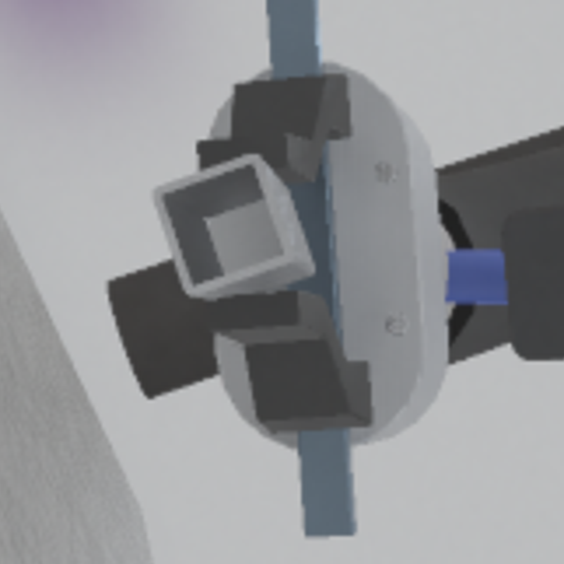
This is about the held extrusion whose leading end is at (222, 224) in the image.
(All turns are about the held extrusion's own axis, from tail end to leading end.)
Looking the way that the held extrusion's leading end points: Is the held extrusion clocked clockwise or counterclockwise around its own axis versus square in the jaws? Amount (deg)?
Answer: clockwise, 15°
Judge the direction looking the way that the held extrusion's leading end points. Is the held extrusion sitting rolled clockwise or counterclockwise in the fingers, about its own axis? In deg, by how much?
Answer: clockwise, 15°
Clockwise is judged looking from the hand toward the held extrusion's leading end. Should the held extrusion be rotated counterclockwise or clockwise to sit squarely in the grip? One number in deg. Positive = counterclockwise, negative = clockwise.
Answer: +15
